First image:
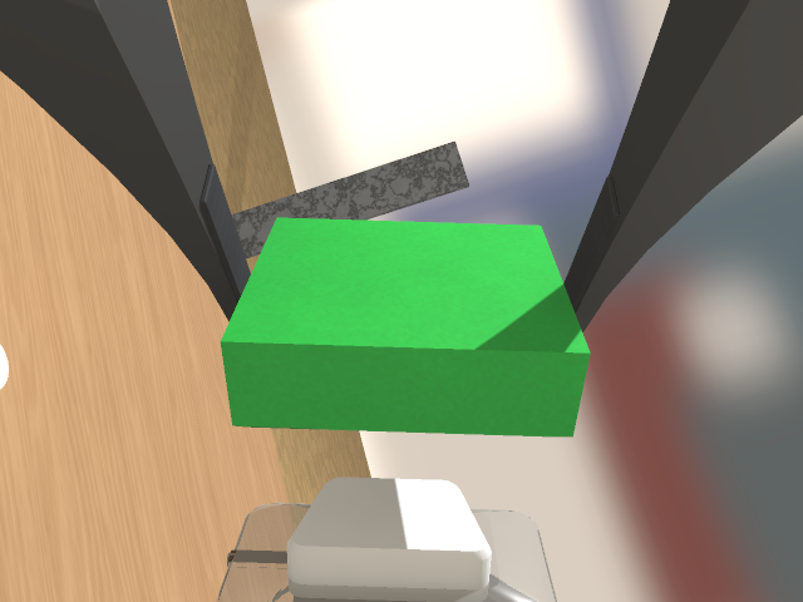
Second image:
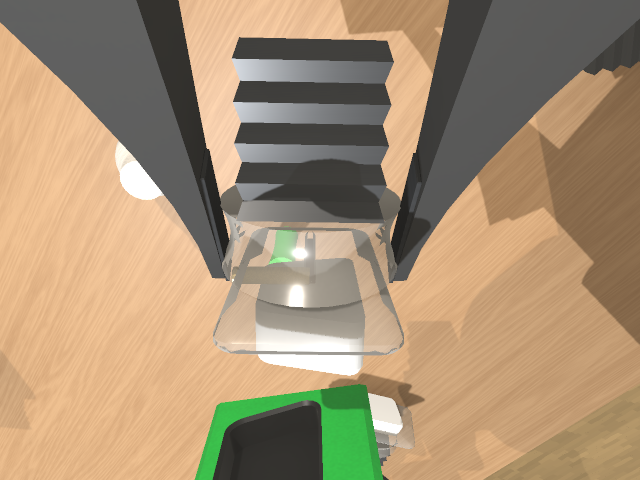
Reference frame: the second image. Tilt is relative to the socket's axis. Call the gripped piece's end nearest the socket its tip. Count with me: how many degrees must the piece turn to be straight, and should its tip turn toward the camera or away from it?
1.6 degrees, toward the camera.

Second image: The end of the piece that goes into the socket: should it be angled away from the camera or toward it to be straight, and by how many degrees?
Toward the camera, 1.6°

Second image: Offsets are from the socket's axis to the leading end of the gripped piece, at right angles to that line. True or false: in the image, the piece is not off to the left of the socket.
True

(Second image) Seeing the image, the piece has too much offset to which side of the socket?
The right

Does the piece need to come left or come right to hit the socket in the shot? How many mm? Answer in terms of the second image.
Left, 12.8 mm

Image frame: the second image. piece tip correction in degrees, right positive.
9.3

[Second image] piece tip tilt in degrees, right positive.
-9.3

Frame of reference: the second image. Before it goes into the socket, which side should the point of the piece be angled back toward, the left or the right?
It should be angled back toward the right.
